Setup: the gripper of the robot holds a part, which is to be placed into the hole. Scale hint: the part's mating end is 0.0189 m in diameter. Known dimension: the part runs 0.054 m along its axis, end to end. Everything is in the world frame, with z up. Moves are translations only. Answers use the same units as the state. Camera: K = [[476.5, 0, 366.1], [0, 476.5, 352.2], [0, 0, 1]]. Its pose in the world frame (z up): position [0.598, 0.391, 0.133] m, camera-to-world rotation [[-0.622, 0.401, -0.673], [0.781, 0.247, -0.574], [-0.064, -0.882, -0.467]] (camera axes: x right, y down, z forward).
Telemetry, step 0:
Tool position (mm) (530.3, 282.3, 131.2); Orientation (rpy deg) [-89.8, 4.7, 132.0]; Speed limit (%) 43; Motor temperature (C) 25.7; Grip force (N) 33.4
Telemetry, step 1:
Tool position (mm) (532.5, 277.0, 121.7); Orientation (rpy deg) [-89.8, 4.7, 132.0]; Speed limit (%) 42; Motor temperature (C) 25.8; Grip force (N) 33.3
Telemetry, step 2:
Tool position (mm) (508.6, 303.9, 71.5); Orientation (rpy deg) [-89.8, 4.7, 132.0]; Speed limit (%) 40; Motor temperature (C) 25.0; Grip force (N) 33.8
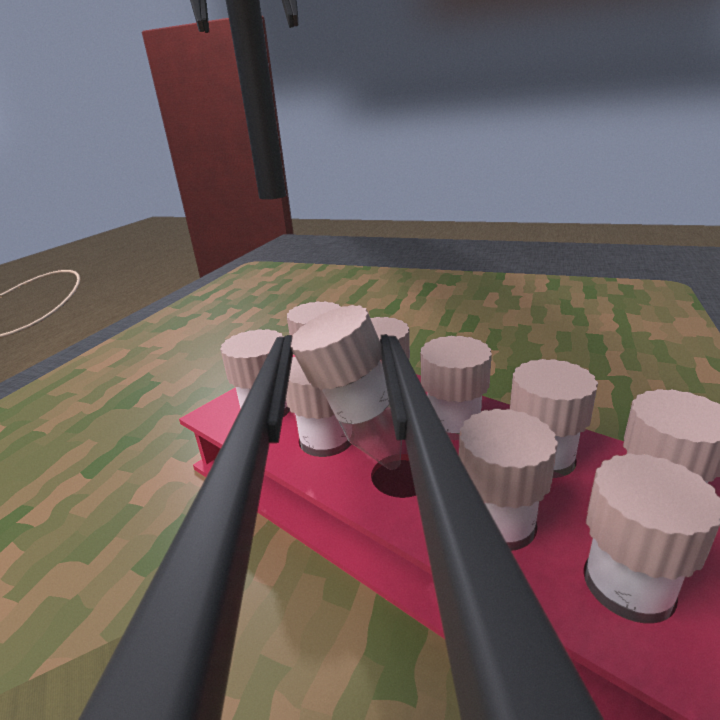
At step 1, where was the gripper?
(532.5, 277.0, 121.7)
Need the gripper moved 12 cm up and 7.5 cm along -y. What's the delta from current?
(0.0, -75.0, 120.0)
